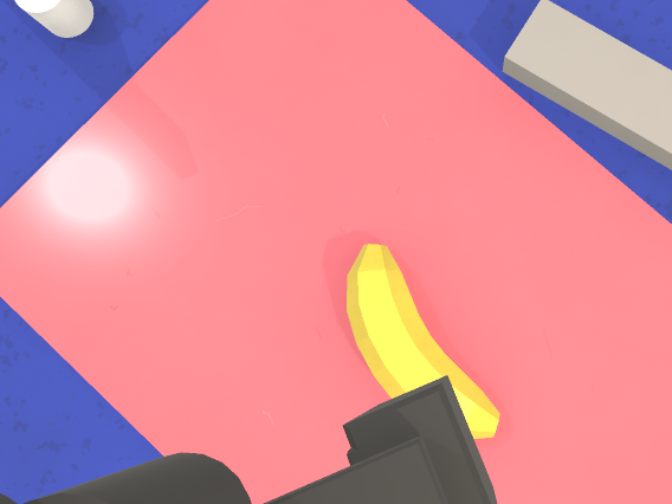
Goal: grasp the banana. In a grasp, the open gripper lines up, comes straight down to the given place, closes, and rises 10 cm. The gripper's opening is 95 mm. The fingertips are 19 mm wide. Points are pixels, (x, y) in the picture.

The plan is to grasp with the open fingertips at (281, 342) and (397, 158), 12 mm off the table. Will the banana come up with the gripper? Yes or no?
No
